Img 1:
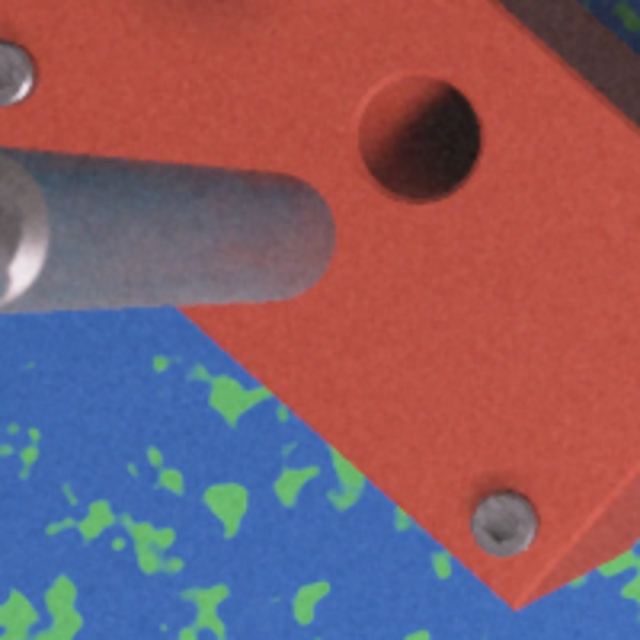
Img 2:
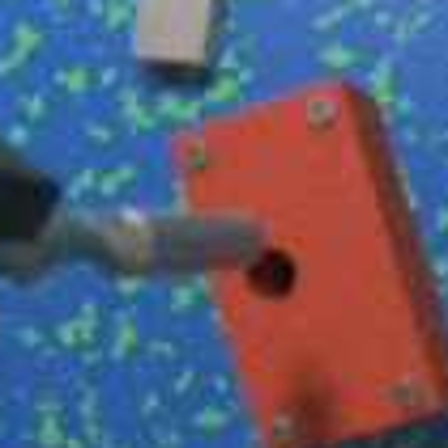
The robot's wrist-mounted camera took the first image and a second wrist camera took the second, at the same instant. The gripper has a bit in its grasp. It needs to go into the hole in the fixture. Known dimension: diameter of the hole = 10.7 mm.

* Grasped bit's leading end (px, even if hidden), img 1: [276, 236]
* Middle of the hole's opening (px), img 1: [417, 136]
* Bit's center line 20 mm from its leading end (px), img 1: [159, 233]
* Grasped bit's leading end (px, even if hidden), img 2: [242, 240]
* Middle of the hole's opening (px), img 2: [270, 275]
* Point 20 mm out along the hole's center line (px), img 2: [237, 280]
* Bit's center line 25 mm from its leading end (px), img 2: [182, 242]
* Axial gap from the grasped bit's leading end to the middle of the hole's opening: 29 mm
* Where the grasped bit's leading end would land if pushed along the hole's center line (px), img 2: [290, 239]
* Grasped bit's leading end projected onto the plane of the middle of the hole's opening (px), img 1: [416, 233]

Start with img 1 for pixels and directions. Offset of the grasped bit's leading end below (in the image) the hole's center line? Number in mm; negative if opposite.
8

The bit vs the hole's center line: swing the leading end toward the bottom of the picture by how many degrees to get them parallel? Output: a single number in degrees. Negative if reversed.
-1

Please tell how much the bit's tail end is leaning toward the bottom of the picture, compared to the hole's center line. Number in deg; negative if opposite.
-1

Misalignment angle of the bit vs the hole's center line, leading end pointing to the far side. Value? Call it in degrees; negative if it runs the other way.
2

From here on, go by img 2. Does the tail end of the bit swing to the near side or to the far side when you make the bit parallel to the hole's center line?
Near side
